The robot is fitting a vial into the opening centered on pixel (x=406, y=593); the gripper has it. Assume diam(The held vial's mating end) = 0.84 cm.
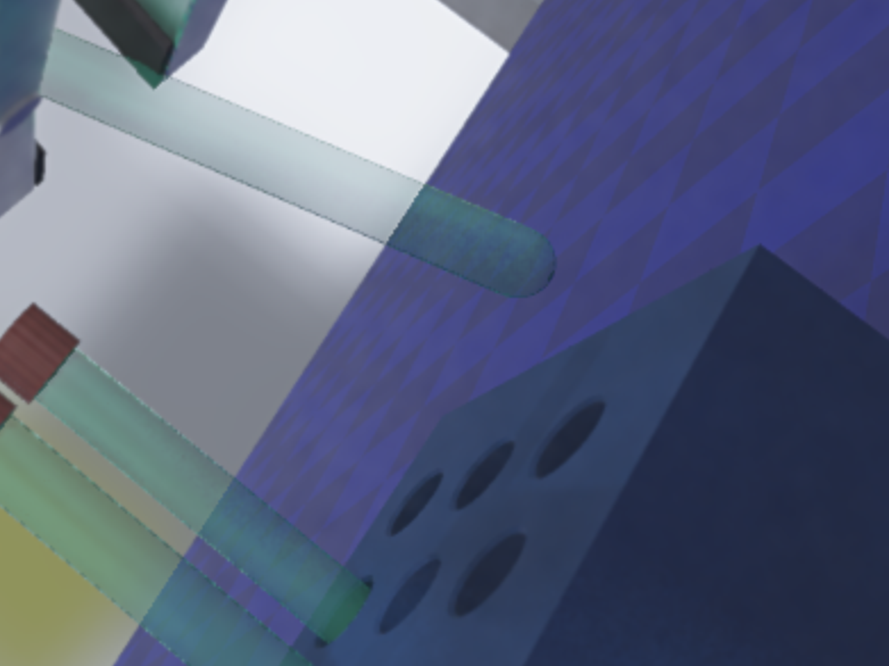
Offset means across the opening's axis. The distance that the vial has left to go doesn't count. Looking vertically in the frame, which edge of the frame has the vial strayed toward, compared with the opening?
The top edge
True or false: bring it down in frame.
True
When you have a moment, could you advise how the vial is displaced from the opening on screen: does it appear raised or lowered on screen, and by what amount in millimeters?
Raised, 38 mm
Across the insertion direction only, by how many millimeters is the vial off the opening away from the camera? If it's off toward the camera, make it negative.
+11 mm
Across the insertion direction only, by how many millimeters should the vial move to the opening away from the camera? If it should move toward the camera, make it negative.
-11 mm
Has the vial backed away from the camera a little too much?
Yes
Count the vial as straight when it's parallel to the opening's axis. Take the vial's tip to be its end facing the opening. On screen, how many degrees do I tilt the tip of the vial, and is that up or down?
15°, down
